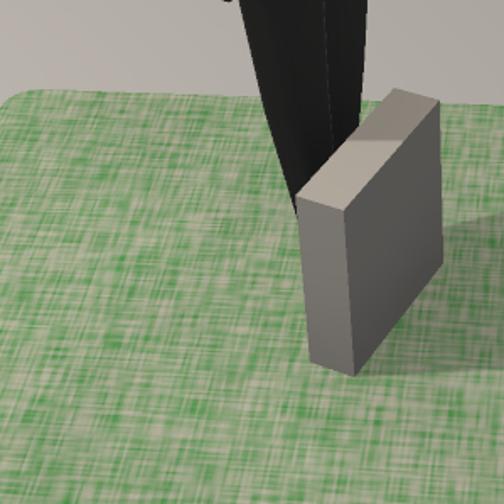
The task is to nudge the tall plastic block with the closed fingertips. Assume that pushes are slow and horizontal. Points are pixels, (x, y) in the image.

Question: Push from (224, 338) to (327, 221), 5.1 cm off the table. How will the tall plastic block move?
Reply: It slides along with almost no turn.
